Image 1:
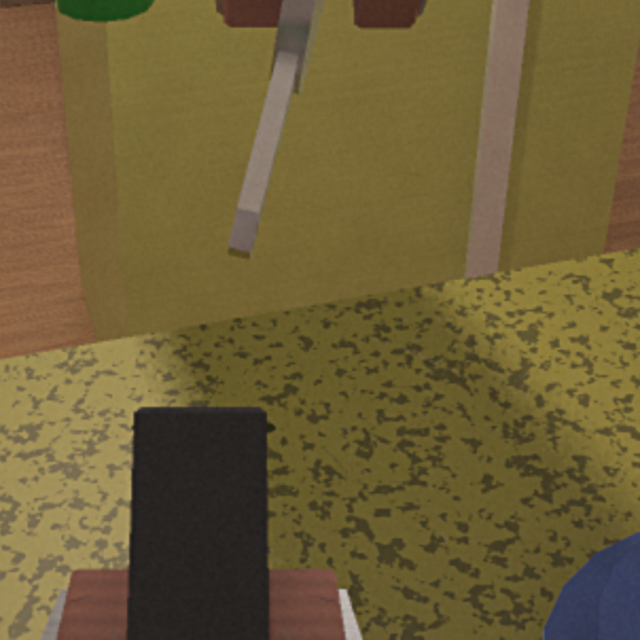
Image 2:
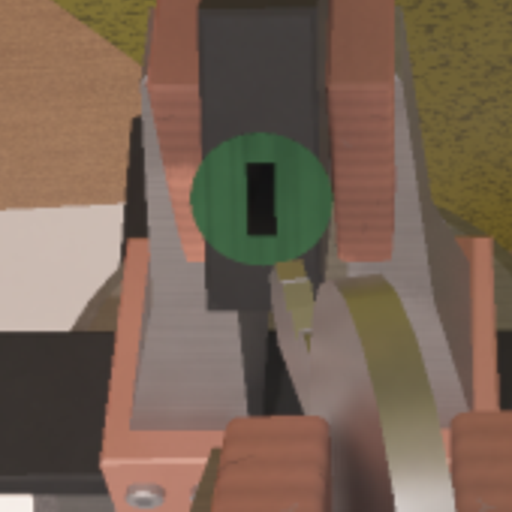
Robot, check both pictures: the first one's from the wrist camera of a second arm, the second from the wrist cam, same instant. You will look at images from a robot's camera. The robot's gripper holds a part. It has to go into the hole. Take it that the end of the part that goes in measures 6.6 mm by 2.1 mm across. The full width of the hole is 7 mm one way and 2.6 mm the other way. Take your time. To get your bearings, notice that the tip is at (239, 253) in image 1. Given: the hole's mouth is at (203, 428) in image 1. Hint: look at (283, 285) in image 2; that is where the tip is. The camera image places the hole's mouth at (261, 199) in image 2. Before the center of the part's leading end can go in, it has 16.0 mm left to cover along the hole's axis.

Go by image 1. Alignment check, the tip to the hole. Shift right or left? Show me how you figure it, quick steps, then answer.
Tip at (239, 253), hole at (203, 428)
Gap along the axis ≈ 16.0 mm
Pushed straight in, it lands at (239, 429)
Its miss has a component of 35.8 px right
Scale that way ≈ 11.48 px/mm
Offset = 35.8 / 11.48 = 3.1 mm
Answer: left
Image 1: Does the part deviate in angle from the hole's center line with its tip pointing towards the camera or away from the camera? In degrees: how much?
towards, 4°
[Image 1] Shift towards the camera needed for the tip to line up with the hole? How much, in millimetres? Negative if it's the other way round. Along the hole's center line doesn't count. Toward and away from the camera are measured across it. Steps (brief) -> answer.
Image 1: tip at (239, 253), hole at (203, 428)
Image 2: tip at (283, 285), hole at (261, 199)
Let g be the gap along the axis, d the offset away from image 1's camera, and s the offset to the right in image 1
s ≈ 3.1 mm
In image 1 it looks 15.7 mm out along the axis: 0.99 g - 0.16 d = 15.7
In image 2 it looks 6.1 mm out along the axis: 0.44 g - 0.88 d - 0.18 s = 6.1
Solving: g = 15.9 mm, d = 0.4 mm
Answer: 0.4
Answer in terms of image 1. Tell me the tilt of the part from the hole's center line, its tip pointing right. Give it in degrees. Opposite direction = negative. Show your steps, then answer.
Tip at (239, 253)
20 mm back along its center line: (286, 72)
If it were straight, that would be at (238, 60)
The difference has a component of 47.9 px right
At about 9.99 px/mm, that's 47.9 / 9.99 = 4.8 mm
Its tail end leans asin(4.8 / 20) = 14° that way, so its tip points left
Answer: -14
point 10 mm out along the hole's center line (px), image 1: (204, 315)
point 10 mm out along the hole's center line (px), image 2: (251, 253)
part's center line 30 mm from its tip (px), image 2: (366, 487)
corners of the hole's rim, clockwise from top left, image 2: (245, 162), (275, 162), (276, 236), (247, 236)
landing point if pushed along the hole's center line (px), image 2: (296, 195)
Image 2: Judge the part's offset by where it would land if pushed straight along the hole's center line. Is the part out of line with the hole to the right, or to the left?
right
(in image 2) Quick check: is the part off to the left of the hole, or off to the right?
It's off to the right.
